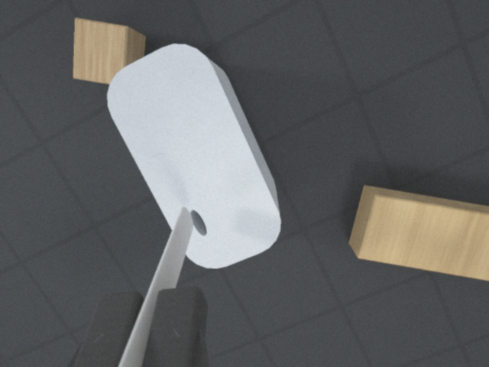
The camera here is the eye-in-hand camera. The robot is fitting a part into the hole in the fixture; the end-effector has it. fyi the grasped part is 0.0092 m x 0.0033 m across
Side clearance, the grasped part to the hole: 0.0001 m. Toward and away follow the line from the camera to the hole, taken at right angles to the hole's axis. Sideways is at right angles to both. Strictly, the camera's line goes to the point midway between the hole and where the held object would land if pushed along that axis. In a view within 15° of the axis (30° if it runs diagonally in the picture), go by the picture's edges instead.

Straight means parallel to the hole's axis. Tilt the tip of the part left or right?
Right

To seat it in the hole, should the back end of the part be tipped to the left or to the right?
left

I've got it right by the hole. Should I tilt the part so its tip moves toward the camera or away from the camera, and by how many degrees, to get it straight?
Tip away from the camera, 12°

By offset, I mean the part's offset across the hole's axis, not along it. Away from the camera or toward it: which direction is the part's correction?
Away from the camera.

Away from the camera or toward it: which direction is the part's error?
Toward the camera.

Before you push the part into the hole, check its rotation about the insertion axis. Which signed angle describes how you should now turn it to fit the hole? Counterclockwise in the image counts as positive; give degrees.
+17°

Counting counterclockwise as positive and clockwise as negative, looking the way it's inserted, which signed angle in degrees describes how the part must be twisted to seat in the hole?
17°

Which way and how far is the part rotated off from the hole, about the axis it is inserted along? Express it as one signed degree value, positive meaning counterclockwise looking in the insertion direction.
-17°

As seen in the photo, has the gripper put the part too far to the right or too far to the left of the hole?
It has put it too far to the left.

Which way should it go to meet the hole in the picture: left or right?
Right
